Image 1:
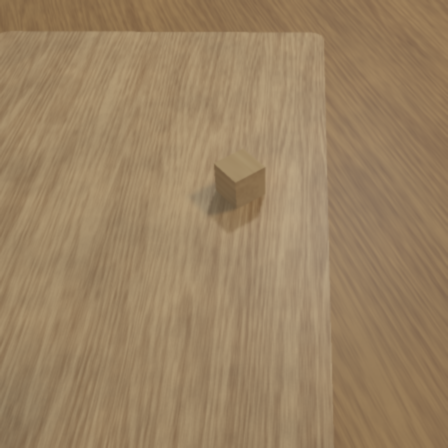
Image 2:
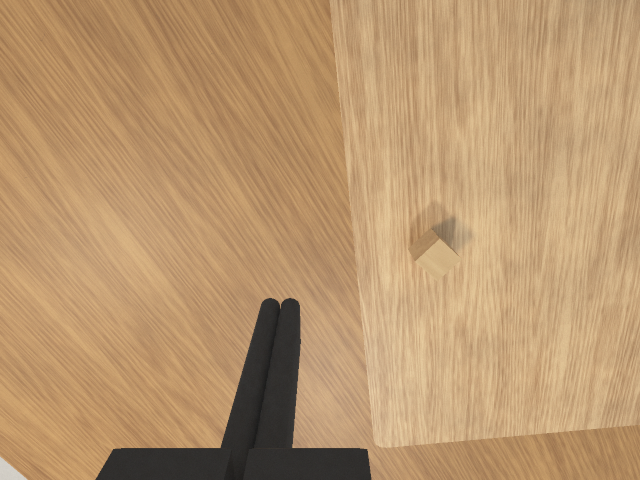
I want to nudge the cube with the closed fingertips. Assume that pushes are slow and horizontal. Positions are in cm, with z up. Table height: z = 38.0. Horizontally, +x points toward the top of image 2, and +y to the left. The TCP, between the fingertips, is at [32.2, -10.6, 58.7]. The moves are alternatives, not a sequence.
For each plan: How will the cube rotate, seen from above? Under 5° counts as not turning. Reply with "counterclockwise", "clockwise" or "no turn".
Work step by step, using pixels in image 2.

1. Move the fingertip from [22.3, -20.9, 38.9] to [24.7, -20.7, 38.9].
Center of mass: [433, 253]
Path: [431, 292] to [432, 265]
The line of the push goes through the center of mass.
That leaves almost no lever to turn it.
Answer: no turn

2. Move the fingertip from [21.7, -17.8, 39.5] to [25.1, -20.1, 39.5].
Center of mass: [433, 253]
Path: [395, 301] to [426, 264]
The line of the push goes through the center of mass.
That leaves almost no lever to turn it.
Answer: no turn
